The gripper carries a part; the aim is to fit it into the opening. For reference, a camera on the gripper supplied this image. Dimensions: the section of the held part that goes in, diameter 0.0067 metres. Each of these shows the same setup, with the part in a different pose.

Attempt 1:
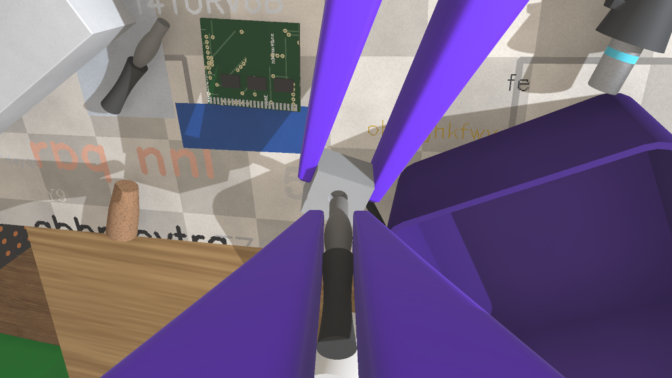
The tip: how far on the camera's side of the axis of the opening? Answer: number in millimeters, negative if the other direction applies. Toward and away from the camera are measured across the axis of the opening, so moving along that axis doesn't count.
+7
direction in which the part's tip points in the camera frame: [0.02, -0.63, 0.78]

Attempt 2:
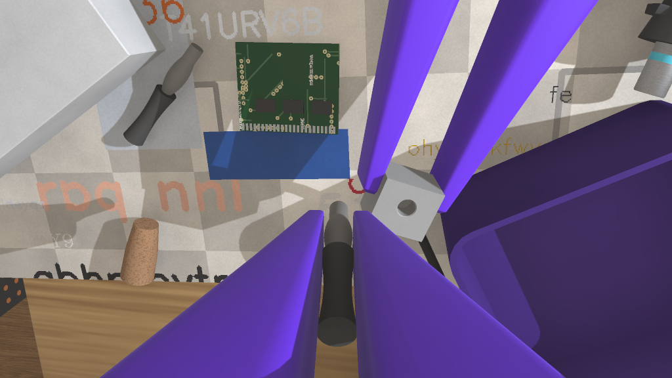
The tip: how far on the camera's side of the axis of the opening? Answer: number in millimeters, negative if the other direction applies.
+8
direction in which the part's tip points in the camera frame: [0.02, -0.51, 0.86]

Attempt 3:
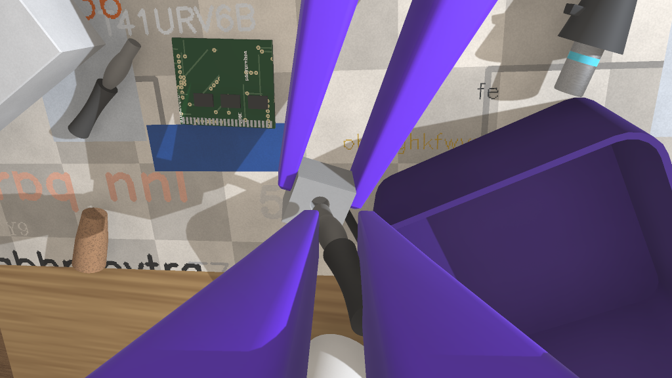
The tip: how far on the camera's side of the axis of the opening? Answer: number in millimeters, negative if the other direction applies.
+3
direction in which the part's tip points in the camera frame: [-0.24, -0.43, 0.87]

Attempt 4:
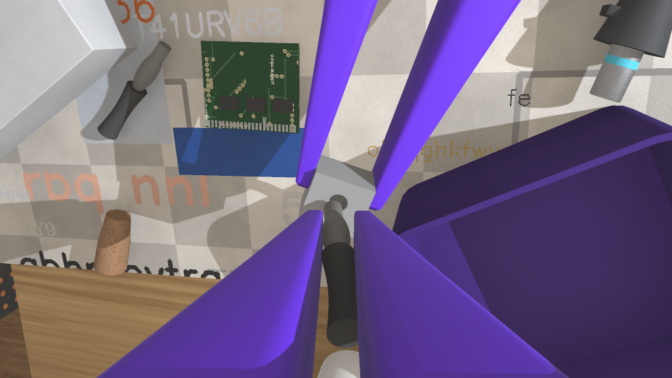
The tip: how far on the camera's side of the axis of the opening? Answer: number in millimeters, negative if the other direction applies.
0
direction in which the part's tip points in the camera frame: [-0.06, -0.52, 0.85]

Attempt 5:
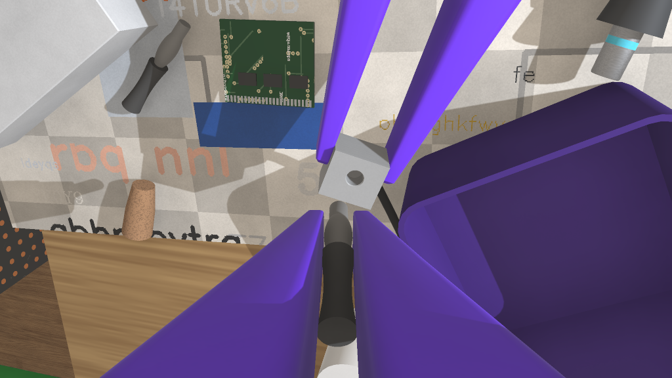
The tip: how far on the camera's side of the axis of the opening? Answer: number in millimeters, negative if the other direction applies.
0
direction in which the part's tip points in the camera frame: [0.02, -0.51, 0.86]

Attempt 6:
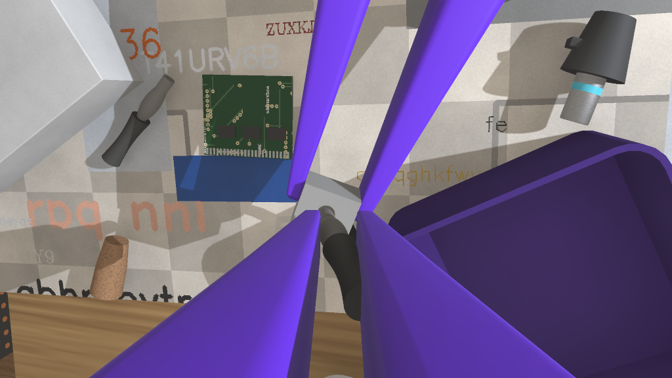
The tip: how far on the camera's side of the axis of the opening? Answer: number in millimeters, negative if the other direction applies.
+4
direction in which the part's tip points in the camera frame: [-0.19, -0.32, 0.93]

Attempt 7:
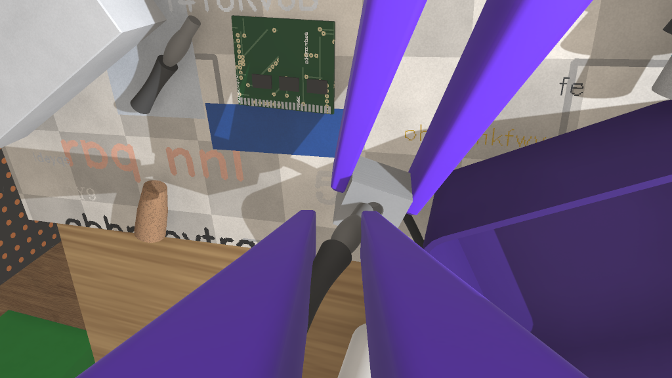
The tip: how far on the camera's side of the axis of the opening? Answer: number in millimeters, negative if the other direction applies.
+1
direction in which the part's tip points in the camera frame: [0.39, -0.46, 0.80]

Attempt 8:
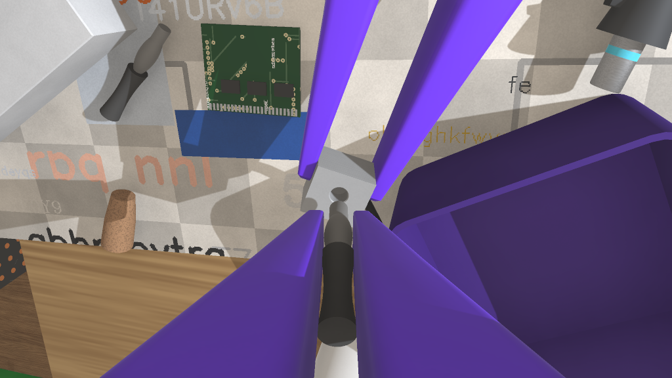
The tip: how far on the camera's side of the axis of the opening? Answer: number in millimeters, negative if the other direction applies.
0
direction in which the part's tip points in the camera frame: [0.02, -0.51, 0.86]
